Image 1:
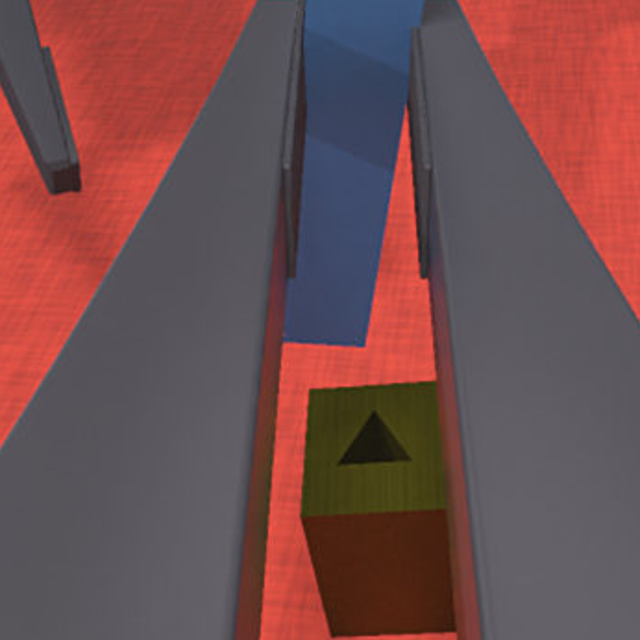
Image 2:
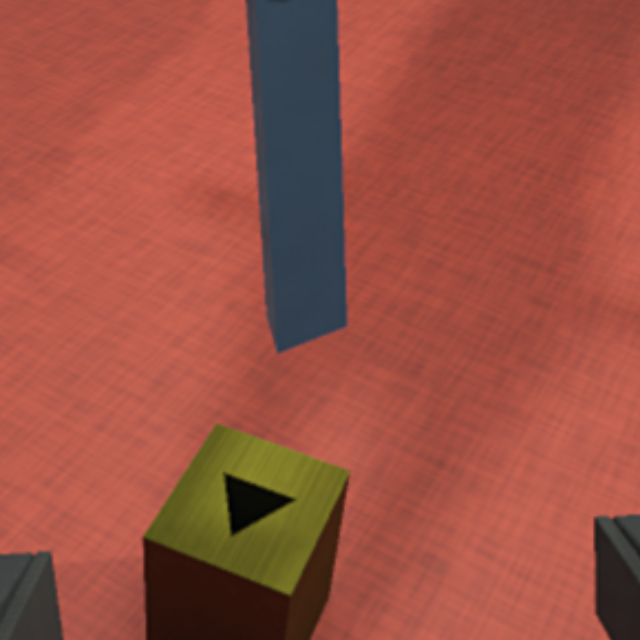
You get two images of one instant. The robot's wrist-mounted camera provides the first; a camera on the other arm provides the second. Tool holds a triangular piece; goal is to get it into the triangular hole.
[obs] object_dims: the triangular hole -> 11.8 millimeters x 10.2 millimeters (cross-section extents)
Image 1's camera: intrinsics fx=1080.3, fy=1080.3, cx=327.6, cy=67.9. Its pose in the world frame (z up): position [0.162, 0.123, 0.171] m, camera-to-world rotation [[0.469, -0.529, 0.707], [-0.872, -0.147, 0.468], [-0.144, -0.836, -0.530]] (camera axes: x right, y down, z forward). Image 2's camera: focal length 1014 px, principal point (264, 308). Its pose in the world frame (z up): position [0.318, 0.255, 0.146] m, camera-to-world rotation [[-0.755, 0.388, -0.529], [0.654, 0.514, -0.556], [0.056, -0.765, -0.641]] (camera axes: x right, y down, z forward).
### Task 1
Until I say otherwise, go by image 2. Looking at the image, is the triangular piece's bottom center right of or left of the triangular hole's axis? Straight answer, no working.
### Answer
Right

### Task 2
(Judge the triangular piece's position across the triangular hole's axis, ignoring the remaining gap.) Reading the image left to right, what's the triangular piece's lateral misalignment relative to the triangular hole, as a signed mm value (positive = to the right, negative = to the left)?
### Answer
+4 mm

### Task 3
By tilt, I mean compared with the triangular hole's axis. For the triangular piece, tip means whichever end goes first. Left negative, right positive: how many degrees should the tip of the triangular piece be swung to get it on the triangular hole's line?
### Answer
-8°

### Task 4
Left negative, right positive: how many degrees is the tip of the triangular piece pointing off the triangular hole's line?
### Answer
8°

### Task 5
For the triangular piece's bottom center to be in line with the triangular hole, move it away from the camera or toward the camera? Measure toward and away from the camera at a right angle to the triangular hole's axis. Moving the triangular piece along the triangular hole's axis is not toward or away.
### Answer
Toward

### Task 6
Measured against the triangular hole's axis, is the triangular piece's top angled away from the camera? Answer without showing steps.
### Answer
Yes

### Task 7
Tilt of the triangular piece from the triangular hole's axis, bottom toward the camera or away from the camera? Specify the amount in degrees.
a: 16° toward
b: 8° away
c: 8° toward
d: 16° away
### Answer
a
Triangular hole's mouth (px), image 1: (374, 444)
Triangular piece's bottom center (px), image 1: (324, 324)
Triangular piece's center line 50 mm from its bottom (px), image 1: (354, 67)
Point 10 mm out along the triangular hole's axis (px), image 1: (366, 401)
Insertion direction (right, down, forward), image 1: [0.14, 0.84, 0.53]
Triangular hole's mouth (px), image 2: (250, 502)
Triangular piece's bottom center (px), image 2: (296, 331)
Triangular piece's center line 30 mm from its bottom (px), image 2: (284, 93)
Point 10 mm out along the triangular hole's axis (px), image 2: (254, 455)
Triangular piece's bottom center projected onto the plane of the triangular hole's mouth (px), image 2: (280, 490)
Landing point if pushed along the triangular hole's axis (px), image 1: (354, 466)

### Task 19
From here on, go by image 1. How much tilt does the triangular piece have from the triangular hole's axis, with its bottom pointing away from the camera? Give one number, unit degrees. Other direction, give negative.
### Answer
14
